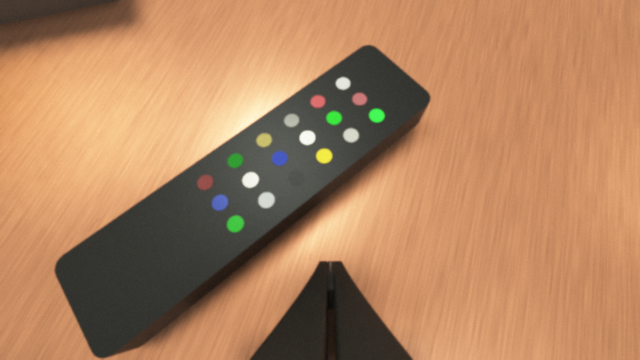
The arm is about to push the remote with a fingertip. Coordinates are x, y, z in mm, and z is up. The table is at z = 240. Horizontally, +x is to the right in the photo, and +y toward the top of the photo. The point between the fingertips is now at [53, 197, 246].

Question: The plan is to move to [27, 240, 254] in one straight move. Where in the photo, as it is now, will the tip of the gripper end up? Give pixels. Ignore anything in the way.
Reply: [274, 171]

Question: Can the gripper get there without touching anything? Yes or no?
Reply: No
